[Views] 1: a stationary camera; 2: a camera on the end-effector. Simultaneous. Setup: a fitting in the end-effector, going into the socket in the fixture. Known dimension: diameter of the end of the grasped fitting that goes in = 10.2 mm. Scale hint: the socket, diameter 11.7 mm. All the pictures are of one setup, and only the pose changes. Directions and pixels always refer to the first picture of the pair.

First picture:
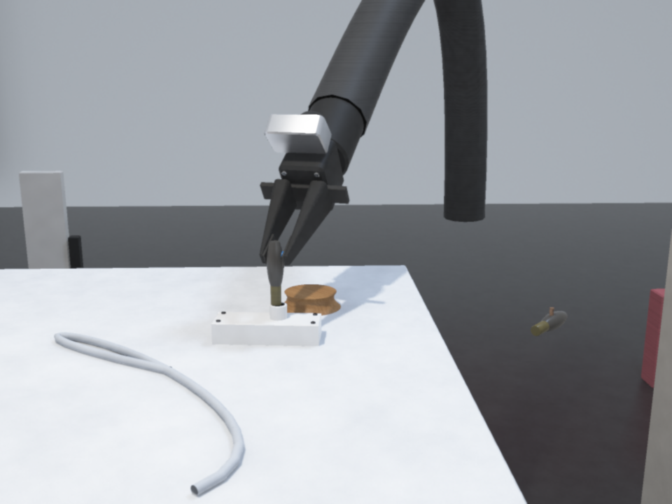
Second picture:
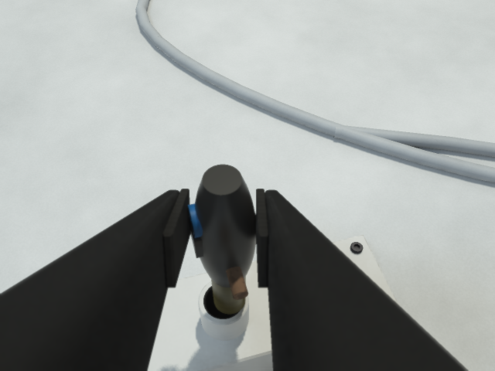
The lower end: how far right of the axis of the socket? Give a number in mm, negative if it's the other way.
-1.9
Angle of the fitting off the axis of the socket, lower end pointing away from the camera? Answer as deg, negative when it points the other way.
0
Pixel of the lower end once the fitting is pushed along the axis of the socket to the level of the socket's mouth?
(276, 304)
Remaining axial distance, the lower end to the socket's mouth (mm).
0.2 mm

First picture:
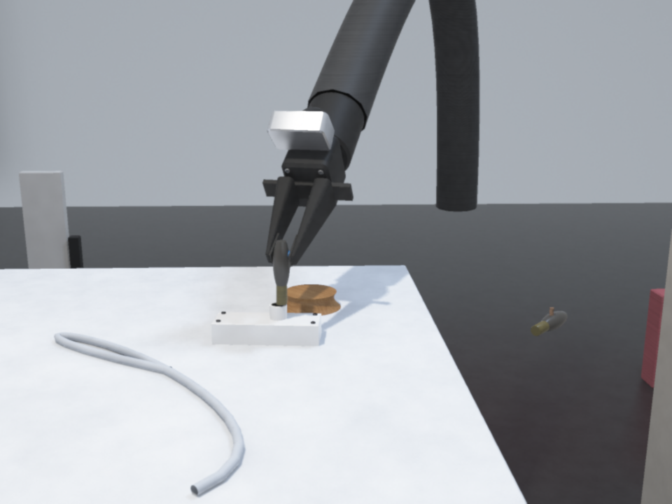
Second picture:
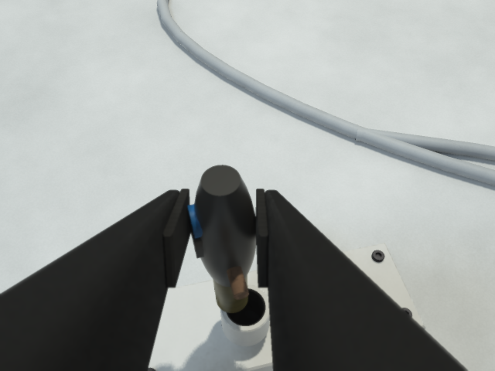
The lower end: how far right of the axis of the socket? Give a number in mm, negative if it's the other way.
3.3
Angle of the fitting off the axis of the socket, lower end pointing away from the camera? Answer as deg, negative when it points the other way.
1
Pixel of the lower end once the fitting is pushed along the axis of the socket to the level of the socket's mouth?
(281, 305)
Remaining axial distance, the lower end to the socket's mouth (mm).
1.8 mm

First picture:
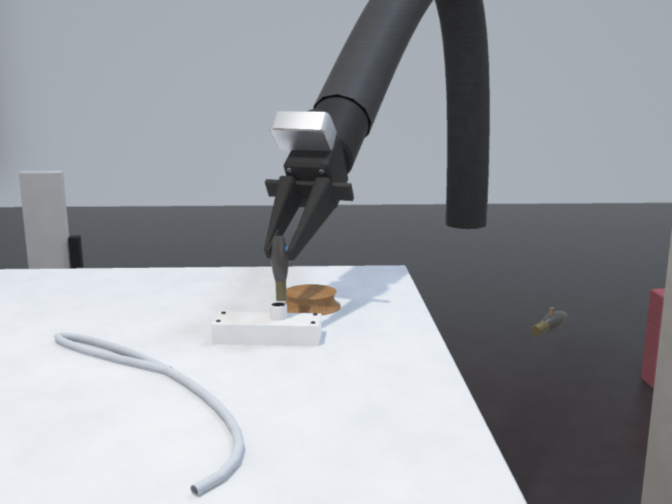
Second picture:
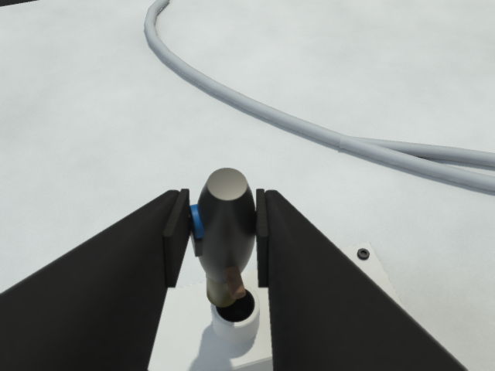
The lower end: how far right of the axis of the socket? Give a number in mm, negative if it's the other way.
3.2
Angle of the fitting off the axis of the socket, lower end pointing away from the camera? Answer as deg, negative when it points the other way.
-6
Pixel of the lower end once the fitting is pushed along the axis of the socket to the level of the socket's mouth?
(281, 305)
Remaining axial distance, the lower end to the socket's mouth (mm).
4.8 mm

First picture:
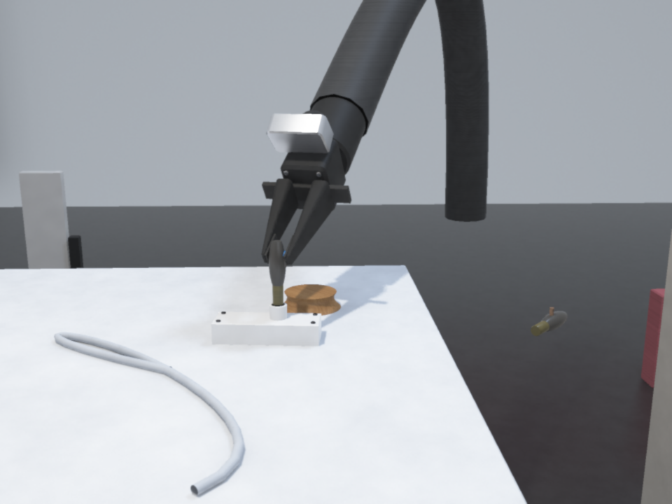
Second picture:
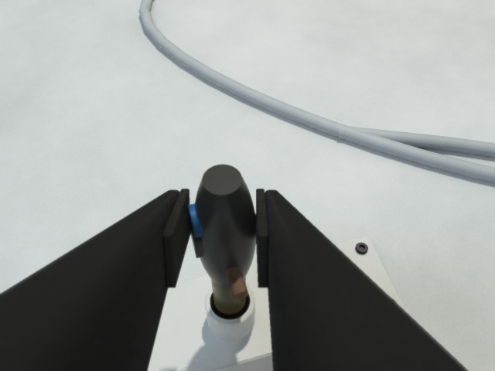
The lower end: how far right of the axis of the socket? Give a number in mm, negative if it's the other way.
0.0
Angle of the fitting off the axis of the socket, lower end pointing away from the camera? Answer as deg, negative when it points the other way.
0
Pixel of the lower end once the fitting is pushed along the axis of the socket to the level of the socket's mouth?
(278, 304)
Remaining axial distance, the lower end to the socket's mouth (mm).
0.7 mm

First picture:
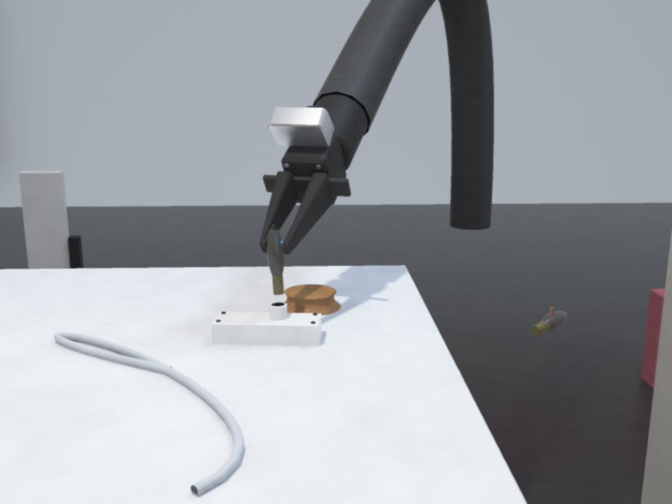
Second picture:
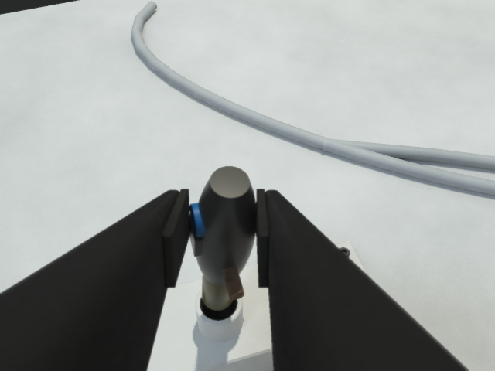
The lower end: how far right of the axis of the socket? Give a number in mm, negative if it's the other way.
0.9
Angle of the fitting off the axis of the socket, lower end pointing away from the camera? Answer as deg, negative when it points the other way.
-6
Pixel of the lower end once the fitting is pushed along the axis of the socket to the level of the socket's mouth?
(279, 303)
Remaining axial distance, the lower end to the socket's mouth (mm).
9.4 mm

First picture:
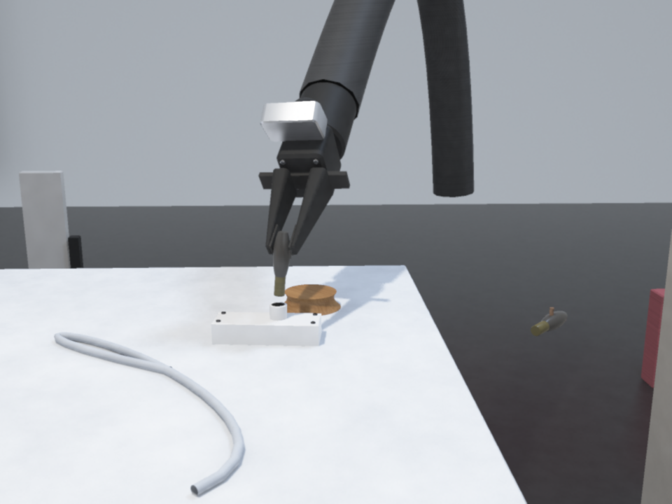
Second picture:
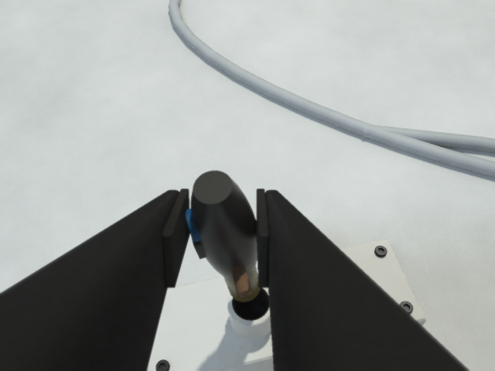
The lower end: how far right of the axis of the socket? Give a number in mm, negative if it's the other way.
1.1
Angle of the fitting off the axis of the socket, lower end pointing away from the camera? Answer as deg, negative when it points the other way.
-2
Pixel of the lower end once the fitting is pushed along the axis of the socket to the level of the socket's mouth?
(279, 304)
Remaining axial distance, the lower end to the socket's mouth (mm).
9.3 mm
